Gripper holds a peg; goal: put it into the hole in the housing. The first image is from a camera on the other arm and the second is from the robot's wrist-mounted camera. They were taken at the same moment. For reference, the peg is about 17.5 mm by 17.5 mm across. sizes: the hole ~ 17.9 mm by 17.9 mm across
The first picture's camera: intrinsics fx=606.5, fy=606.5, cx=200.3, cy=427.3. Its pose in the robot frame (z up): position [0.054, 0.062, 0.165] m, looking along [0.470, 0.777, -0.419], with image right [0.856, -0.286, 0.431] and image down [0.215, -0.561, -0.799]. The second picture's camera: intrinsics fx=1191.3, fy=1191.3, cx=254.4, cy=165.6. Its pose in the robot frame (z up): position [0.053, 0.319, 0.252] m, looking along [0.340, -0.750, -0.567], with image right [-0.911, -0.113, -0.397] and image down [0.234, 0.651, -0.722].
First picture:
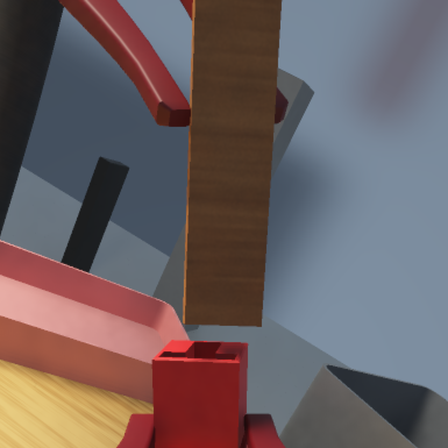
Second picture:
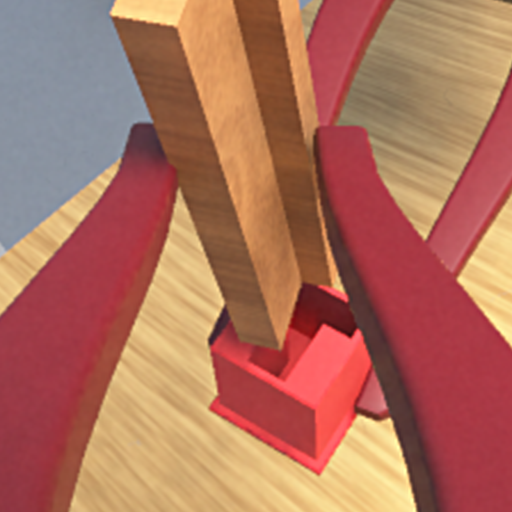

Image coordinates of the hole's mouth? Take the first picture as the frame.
(202, 349)
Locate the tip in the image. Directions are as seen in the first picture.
(218, 322)
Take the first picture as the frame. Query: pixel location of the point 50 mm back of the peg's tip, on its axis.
(228, 91)
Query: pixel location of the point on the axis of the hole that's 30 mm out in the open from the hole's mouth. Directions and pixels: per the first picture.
(202, 220)
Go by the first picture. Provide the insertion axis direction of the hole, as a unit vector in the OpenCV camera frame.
[0.00, 0.94, 0.35]
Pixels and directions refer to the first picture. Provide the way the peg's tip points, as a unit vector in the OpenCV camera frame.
[-0.04, 0.97, 0.24]
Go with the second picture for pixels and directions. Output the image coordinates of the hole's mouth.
(294, 329)
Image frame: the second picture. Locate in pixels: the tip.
(275, 296)
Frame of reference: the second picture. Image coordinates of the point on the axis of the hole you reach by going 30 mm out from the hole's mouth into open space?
(290, 235)
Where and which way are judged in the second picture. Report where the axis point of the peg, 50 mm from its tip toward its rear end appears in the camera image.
(229, 141)
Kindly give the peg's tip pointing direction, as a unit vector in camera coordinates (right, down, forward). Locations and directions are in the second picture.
[0.13, 0.48, 0.86]
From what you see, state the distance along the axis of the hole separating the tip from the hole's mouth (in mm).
6.8 mm
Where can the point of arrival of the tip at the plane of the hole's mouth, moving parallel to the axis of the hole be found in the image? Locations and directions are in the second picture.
(276, 315)
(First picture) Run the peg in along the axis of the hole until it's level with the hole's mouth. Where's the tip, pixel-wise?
(217, 350)
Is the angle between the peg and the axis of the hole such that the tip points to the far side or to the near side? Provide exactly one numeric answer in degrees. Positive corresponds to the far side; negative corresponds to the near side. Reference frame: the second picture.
5
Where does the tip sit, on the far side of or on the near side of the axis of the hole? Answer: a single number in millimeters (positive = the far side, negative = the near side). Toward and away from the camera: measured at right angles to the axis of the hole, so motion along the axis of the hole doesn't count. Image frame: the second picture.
2.7
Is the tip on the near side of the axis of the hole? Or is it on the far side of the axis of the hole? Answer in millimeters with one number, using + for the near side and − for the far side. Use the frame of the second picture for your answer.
-2.7
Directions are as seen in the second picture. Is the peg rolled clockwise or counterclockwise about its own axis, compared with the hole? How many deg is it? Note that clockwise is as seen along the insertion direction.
Counterclockwise, 16°
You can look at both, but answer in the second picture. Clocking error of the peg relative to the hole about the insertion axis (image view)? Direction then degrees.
CCW 16 deg
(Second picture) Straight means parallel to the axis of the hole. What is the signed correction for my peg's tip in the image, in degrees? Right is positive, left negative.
-5°
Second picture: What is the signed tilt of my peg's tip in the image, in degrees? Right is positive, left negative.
5°
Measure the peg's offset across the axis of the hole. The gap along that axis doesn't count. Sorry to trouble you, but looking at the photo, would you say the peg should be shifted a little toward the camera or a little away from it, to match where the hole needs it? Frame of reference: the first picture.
away
